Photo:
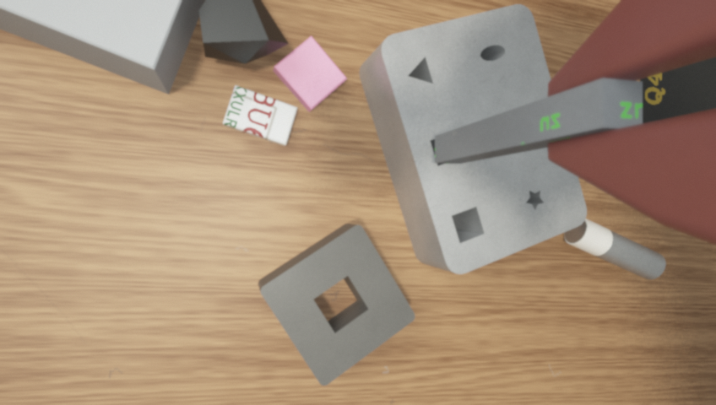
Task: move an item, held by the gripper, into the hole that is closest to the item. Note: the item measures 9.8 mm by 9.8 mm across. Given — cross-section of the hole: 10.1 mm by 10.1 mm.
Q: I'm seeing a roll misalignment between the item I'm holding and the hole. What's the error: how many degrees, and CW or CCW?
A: 18° CW
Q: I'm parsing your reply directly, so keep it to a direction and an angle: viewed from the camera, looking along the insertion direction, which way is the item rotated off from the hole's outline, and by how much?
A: clockwise 18°
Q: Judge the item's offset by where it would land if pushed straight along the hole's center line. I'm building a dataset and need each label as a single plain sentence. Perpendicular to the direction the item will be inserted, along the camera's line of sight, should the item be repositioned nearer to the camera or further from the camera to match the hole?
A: It should be repositioned further from the camera.
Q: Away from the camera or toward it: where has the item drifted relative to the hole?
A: Toward it
